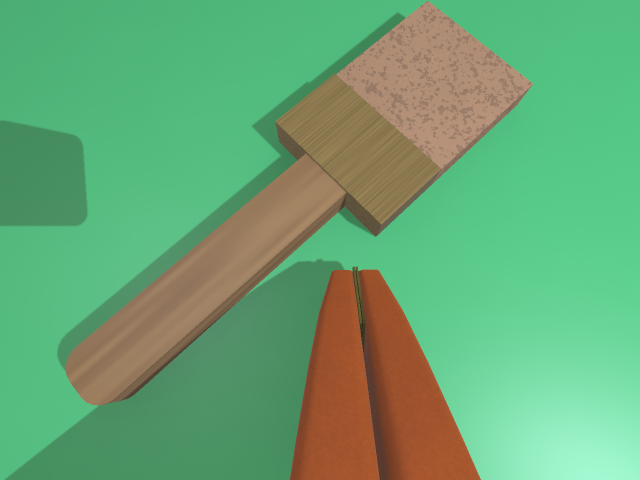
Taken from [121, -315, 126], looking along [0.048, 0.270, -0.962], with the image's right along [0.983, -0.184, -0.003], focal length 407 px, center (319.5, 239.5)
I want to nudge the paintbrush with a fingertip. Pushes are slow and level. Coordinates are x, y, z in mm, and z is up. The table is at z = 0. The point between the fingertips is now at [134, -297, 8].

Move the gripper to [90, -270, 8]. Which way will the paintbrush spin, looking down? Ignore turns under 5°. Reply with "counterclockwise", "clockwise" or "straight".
clockwise

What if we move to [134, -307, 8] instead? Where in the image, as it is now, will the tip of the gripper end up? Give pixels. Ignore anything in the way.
[361, 319]

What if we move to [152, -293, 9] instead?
[409, 260]
